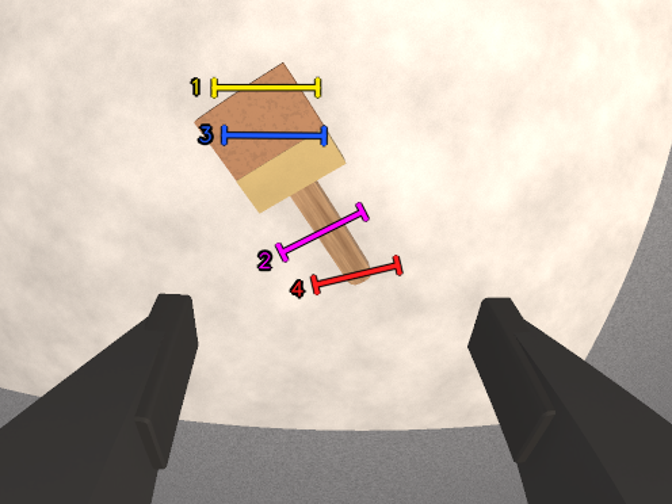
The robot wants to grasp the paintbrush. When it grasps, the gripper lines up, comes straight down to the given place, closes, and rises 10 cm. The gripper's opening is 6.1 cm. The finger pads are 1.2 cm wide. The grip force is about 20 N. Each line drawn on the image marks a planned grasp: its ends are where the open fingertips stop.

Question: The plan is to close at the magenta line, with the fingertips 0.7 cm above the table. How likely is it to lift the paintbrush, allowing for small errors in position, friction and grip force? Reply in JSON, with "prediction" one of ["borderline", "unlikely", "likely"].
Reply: {"prediction": "likely"}
